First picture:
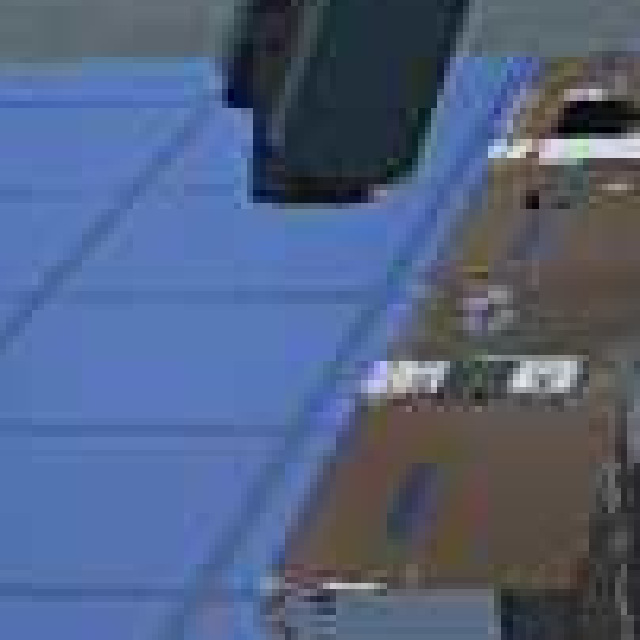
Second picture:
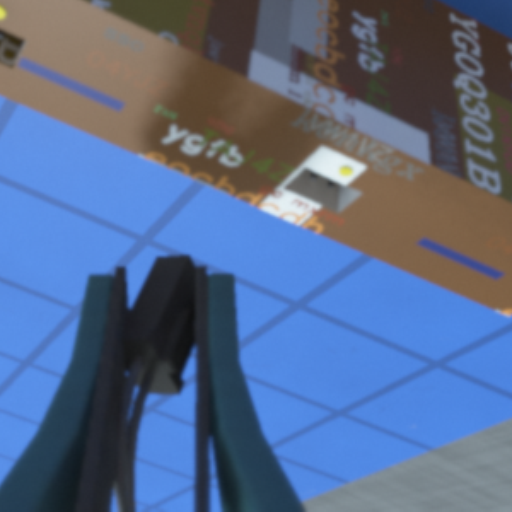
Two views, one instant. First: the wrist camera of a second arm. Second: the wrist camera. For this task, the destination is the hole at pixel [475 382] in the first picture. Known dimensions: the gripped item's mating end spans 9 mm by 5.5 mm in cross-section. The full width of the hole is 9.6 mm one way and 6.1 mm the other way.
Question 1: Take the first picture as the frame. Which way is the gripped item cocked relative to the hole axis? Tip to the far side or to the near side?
near side
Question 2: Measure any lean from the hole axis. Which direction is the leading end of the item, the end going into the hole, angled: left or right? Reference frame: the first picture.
left
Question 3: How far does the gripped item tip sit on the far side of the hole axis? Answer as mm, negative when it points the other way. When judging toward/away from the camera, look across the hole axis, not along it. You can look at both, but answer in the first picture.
15.5
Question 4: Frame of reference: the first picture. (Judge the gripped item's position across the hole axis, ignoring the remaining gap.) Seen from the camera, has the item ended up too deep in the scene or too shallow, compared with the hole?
Too deep
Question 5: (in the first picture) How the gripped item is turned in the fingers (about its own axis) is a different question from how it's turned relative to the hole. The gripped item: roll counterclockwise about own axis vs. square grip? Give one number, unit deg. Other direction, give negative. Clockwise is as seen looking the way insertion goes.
22.2
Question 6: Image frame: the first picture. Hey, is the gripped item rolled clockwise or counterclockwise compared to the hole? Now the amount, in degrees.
37.0 degrees clockwise
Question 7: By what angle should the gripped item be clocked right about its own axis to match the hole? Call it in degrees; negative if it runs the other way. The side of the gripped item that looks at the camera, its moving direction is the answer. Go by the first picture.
37.0
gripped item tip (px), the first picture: [310, 203]
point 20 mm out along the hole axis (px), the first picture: [454, 152]
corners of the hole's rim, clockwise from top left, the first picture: [448, 362], [519, 361], [502, 402], [429, 403]
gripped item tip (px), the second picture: [185, 276]
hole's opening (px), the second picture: [322, 190]
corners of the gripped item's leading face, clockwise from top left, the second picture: [157, 254], [190, 252], [214, 298], [181, 299]
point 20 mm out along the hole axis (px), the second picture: [317, 315]
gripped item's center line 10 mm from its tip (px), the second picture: [161, 330]
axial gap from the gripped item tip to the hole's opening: 12.0 mm
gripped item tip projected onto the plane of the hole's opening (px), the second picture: [197, 209]
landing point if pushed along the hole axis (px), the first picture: [324, 334]
